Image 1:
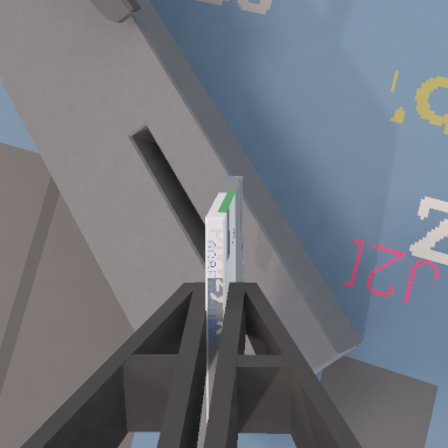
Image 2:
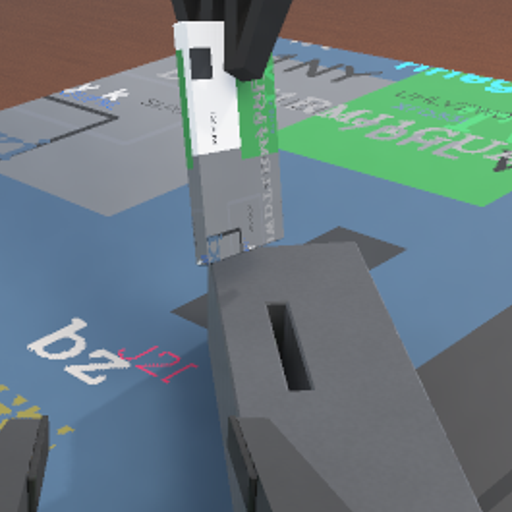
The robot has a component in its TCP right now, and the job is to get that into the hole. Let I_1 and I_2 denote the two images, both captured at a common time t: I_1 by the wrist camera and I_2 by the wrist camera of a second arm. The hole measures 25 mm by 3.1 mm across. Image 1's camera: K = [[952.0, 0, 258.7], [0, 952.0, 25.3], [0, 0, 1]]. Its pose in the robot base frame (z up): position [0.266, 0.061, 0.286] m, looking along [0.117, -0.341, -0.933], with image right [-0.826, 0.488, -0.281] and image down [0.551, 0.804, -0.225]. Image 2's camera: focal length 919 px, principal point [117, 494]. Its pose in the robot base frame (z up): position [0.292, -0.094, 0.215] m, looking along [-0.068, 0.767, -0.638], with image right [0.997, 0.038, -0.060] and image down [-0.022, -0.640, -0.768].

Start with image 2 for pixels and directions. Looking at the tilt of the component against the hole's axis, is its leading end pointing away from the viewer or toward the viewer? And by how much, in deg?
Toward, 18°
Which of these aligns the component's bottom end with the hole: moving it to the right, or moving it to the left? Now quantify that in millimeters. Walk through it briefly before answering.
Leading end at [242, 251], hole at [287, 342]
Gap along the axis ≈ 7.8 mm
Pushed straight in, it lands at [241, 296]
Its miss has a component of 48.1 px to the left
Scale that way ≈ 6.56 px/mm
Offset = 48.1 / 6.56 = 7.3 mm
=> Right, 7.3 mm
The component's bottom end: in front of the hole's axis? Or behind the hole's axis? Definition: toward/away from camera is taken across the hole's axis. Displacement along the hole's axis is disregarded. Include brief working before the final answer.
Image 2: leading end at [242, 251], hole at [287, 342]
Image 1: leading end at [236, 259], hole at [175, 195]
Let g be the gap along the axis, d the offset away from image 2's camera, and s the offset to the right in image 2
s ≈ -7.3 mm
In image 2 it looks 13.7 mm out along the axis: 0.86 g + 0.51 d + 0.02 s = 13.7
In image 1 it looks 7.5 mm across the axis (down is positive): 0.83 d + 0.56 s = 7.5
Solving: g = 7.8 mm, d = 14.0 mm
=> Behind
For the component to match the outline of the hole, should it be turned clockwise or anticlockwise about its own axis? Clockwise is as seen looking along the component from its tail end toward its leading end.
Anticlockwise
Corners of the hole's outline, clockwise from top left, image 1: [130, 135], [145, 124], [224, 258], [207, 270]
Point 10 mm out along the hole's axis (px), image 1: [151, 191]
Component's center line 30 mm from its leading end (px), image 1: [217, 321]
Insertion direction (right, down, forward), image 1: [0.28, 0.22, 0.93]
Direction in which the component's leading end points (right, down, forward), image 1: [0.05, 0.01, 1.00]
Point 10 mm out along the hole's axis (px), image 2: [291, 280]
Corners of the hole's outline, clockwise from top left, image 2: [266, 302], [286, 301], [312, 388], [289, 389]
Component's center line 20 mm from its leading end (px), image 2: [231, 113]
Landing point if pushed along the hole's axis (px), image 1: [251, 258]
